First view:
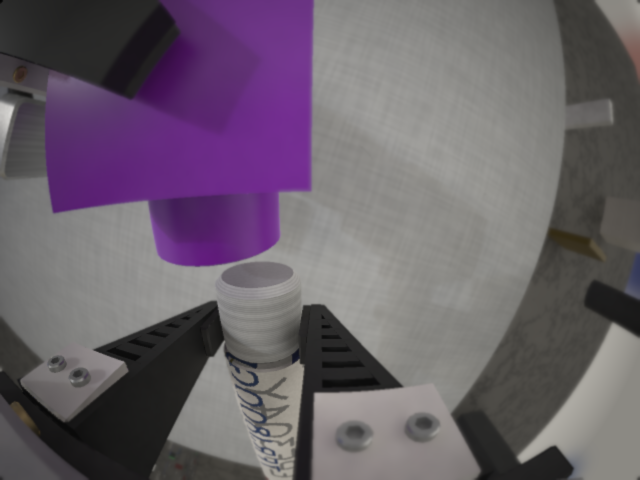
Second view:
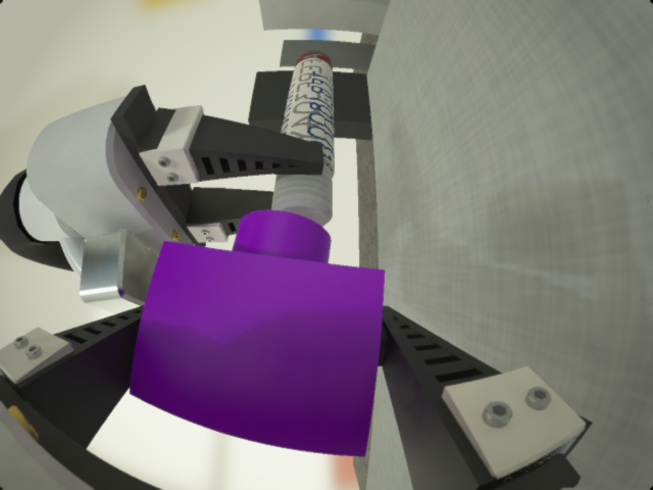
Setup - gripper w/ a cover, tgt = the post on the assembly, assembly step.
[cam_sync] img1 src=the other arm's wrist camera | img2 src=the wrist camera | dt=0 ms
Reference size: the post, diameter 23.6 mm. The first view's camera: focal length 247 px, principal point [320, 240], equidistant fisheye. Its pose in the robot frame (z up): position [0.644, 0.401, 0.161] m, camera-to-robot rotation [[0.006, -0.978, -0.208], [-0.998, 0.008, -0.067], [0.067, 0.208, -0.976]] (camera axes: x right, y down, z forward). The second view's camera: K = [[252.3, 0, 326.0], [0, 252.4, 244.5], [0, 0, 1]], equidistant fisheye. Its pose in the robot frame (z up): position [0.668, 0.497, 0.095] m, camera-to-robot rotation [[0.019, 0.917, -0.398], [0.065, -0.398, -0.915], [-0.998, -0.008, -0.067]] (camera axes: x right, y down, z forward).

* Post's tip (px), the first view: [257, 272]
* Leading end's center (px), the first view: [218, 239]
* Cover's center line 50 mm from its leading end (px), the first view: [214, 34]
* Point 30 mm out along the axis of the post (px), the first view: [253, 157]
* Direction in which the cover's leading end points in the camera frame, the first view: [-0.01, 0.94, 0.35]
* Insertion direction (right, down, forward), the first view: [-0.01, 0.97, 0.23]
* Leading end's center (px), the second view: [284, 234]
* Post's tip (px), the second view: [301, 219]
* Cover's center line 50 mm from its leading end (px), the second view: [256, 390]
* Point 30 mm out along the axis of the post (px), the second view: [297, 298]
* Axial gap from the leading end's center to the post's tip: 10.4 mm
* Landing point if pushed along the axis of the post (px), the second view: [287, 207]
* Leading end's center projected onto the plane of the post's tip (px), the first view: [222, 279]
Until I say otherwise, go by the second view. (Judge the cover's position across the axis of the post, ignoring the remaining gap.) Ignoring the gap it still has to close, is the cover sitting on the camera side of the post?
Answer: Yes
